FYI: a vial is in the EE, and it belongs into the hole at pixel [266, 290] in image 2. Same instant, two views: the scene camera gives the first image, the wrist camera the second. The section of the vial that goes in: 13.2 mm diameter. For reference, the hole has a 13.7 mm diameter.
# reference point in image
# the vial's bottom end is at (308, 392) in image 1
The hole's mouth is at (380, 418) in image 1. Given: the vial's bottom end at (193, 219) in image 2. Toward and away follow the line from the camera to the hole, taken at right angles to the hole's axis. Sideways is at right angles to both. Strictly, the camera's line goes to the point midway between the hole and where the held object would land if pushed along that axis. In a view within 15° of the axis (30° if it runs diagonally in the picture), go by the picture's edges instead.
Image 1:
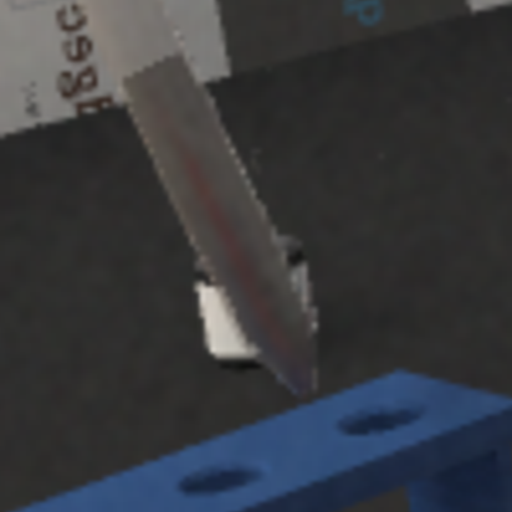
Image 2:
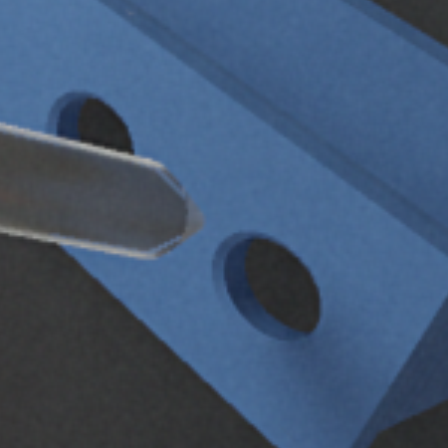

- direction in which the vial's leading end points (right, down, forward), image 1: [0.43, 0.90, 0.01]
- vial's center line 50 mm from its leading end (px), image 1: (181, 129)
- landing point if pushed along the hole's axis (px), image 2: (223, 209)
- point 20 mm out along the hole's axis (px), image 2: (176, 323)
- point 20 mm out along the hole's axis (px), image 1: (360, 306)
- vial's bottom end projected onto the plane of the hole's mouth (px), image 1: (315, 431)
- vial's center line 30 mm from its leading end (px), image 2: (55, 189)

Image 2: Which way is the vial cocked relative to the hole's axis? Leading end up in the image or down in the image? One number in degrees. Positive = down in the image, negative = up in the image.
15.3

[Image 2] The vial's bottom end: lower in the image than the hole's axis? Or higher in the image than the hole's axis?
higher

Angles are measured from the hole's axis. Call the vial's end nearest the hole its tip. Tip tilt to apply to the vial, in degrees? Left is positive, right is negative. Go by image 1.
+14.9°

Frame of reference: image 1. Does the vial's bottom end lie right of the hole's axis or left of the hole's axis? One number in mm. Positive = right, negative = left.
-11.2
